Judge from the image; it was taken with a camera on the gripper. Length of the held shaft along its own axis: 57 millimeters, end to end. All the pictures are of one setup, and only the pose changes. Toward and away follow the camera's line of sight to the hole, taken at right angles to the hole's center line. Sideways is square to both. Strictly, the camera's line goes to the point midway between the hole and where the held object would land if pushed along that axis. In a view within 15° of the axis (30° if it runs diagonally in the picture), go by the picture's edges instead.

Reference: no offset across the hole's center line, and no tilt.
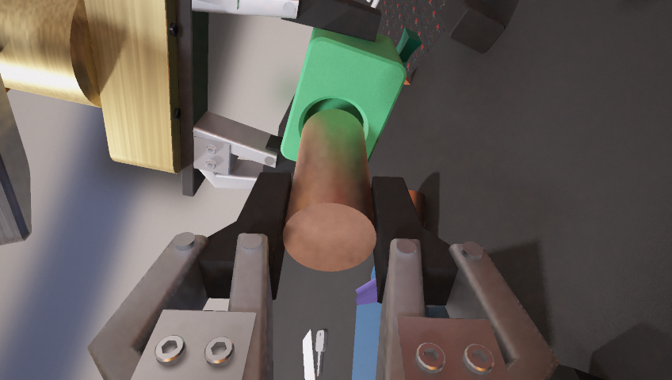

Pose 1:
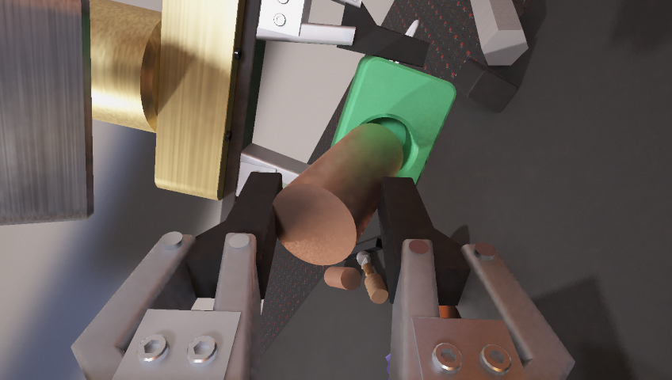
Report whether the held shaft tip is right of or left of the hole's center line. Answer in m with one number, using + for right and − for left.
-0.0053
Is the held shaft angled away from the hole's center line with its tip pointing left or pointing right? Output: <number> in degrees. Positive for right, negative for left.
21.4
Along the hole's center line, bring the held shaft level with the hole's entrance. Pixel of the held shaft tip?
[370, 148]
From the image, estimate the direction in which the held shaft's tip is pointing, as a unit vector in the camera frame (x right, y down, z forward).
[0.36, -0.42, 0.83]
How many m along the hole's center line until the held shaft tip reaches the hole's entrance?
0.0080 m

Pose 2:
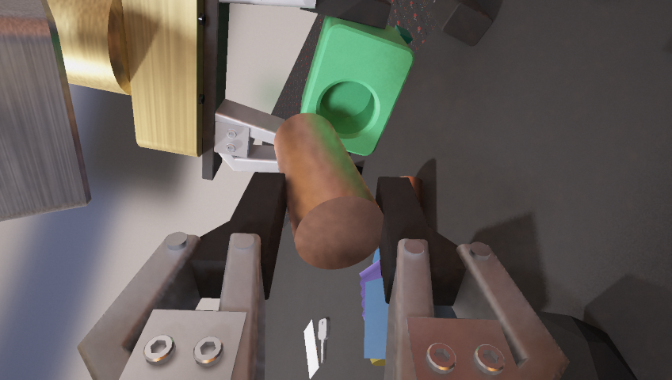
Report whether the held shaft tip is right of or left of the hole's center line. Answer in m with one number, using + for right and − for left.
-0.0183
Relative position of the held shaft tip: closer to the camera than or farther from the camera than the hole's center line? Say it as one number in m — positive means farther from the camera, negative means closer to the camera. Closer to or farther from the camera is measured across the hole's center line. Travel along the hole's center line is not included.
0.0018
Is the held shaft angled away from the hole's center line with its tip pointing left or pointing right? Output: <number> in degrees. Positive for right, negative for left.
-11.3
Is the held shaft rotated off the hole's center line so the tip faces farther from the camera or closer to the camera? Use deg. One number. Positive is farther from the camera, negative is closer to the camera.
1.7
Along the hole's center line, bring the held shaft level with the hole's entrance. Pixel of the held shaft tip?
[307, 115]
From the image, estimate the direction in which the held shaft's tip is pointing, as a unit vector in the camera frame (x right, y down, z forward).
[-0.23, -0.53, 0.81]
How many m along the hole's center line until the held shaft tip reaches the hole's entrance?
0.0260 m

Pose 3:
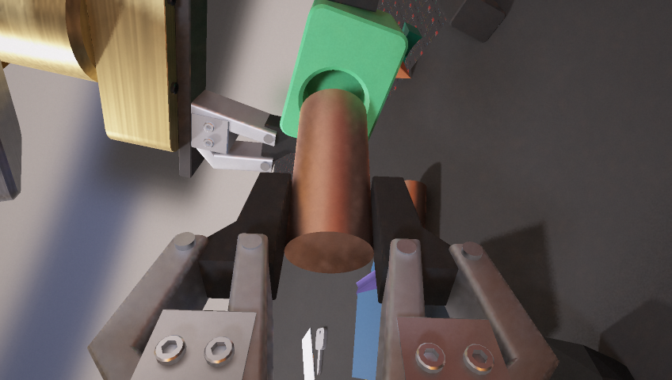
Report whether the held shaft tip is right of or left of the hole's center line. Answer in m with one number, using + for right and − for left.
0.0000
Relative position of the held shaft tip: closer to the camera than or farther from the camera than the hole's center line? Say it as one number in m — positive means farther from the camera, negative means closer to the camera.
0.0000
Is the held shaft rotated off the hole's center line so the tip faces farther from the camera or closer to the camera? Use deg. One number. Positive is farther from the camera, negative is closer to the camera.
-18.1
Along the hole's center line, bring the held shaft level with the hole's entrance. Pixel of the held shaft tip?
[333, 102]
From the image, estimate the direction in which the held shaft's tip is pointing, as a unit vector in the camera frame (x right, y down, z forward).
[0.02, -0.80, 0.61]
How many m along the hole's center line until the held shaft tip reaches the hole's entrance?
0.0133 m

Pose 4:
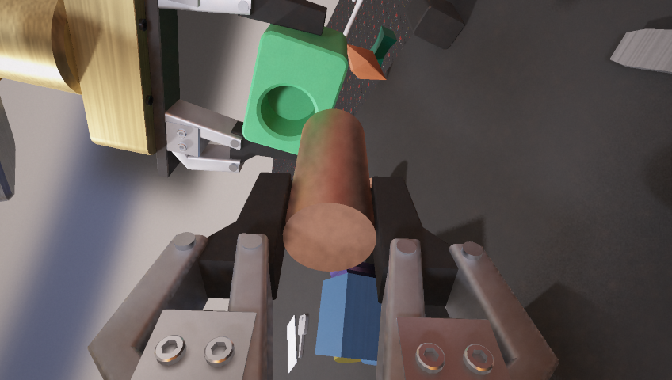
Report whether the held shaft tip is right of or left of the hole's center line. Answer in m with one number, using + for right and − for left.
0.0207
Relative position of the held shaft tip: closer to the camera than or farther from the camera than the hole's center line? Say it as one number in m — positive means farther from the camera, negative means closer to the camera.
-0.0067
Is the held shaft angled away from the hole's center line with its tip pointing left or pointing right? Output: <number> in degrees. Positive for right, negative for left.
0.0
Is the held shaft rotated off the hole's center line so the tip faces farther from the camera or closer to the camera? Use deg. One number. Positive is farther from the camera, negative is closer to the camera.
0.0
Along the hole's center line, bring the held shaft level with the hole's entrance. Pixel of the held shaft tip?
[334, 108]
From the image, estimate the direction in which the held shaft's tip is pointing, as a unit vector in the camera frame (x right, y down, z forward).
[0.01, -0.59, 0.81]
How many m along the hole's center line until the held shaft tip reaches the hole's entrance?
0.0292 m

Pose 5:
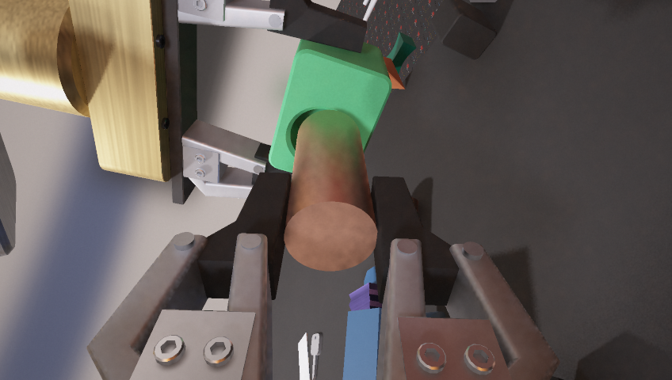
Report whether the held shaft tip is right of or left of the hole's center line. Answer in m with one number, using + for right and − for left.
0.0034
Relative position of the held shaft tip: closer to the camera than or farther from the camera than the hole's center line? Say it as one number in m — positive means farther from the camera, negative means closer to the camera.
-0.0036
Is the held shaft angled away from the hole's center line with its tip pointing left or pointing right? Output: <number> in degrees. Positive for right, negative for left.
-2.0
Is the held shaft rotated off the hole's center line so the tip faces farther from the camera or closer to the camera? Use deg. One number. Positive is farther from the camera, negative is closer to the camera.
0.9
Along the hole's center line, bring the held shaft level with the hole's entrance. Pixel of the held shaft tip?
[329, 132]
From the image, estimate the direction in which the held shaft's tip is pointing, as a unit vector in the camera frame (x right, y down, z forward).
[-0.03, -0.57, 0.82]
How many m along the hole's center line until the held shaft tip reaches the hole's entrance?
0.0064 m

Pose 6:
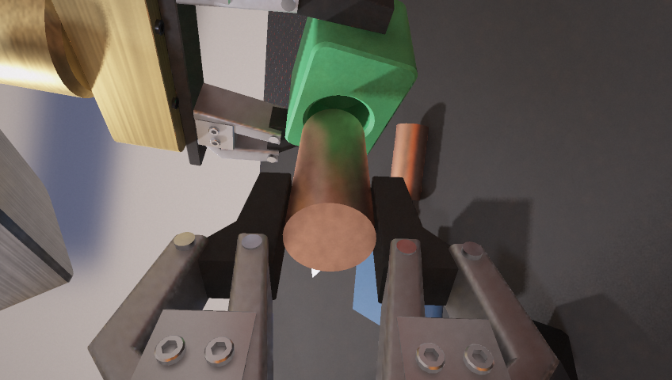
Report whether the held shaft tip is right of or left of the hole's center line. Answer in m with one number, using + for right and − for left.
-0.0021
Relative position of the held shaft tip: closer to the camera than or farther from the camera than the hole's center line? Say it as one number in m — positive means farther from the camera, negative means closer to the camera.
0.0014
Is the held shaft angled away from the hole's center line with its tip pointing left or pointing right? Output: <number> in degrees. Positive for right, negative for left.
0.4
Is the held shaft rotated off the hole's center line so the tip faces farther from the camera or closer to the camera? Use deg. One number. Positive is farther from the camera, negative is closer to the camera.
21.0
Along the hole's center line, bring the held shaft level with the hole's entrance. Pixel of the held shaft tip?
[333, 124]
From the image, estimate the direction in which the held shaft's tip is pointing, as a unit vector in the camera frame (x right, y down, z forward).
[0.01, -0.59, 0.81]
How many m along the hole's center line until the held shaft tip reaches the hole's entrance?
0.0073 m

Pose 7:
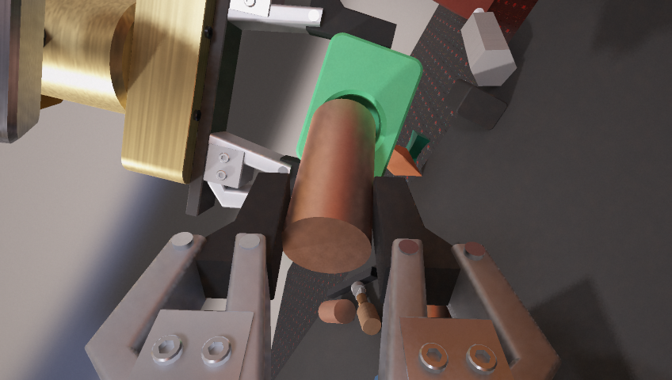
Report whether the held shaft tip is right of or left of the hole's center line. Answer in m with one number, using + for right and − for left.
-0.0031
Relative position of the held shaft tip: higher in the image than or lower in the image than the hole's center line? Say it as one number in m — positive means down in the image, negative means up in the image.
0.0002
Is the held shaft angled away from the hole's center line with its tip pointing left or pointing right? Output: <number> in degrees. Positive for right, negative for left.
3.5
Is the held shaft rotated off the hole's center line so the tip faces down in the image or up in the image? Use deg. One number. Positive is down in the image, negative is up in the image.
-31.2
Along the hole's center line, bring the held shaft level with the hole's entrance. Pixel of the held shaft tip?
[343, 126]
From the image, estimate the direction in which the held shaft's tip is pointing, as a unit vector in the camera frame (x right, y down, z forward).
[0.10, -0.69, 0.72]
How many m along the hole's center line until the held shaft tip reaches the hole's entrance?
Can't tell exactly from nearly end-on: about 0.0000 to 0.0130 m. A side view would help.
